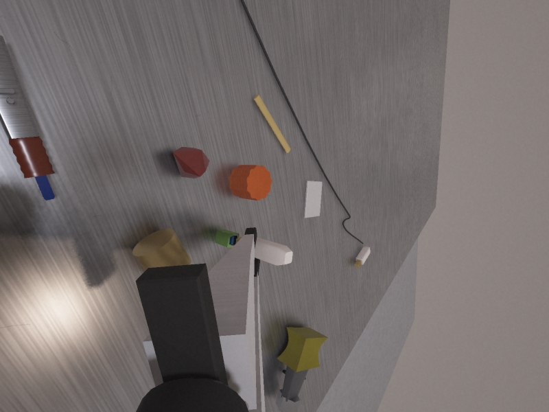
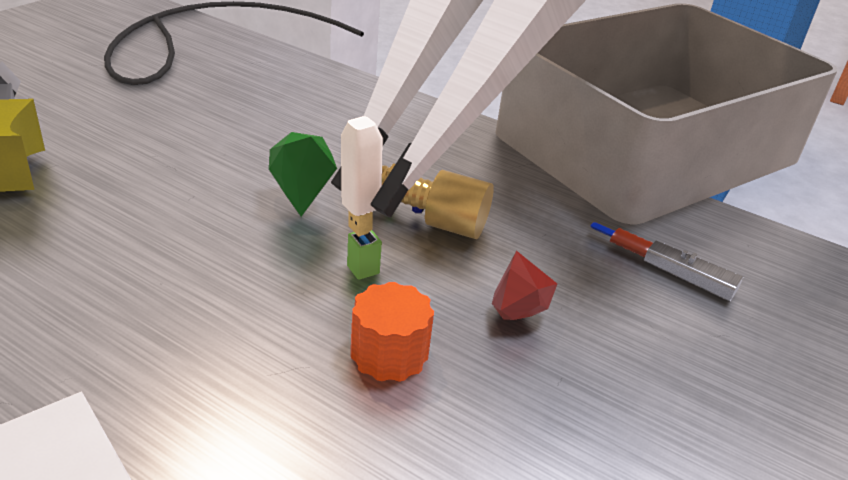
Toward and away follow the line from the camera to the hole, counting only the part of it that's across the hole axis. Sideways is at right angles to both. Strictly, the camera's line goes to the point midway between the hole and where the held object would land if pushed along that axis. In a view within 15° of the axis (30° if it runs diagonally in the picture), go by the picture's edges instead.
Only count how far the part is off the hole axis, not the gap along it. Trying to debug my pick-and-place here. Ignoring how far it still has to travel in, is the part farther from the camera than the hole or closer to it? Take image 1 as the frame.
Farther
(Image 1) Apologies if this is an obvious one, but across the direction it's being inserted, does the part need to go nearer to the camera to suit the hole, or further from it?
nearer
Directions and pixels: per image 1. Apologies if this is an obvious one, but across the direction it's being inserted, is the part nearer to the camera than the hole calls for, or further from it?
further
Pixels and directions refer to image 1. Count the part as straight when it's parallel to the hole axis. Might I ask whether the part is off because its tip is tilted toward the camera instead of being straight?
Yes
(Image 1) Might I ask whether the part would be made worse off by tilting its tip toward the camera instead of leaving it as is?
Yes
